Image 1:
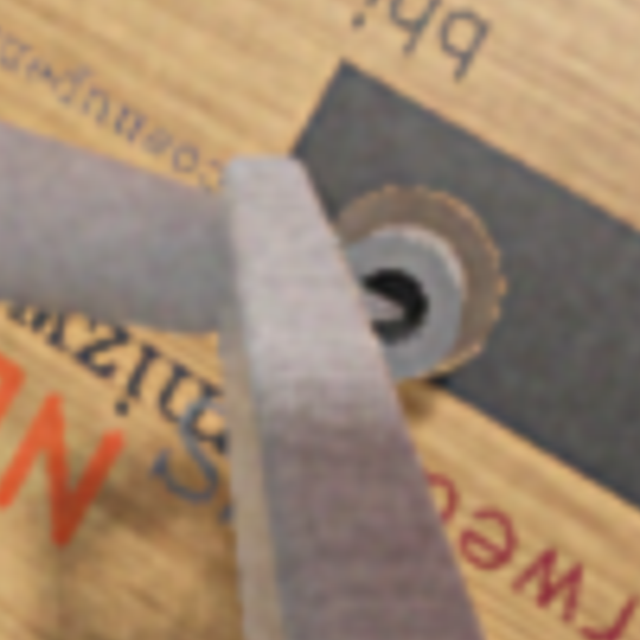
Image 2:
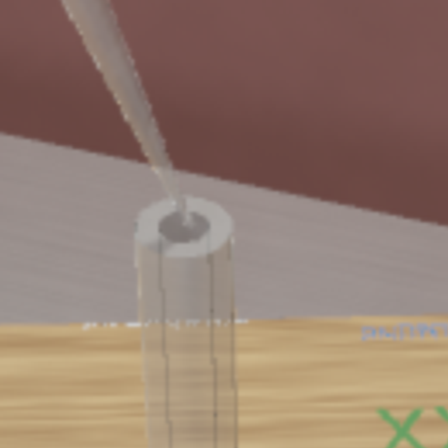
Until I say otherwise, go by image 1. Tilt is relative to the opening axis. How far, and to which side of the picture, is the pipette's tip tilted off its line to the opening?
16° to the right
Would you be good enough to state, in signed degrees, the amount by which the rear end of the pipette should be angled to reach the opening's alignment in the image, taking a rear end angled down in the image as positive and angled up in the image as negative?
+7°
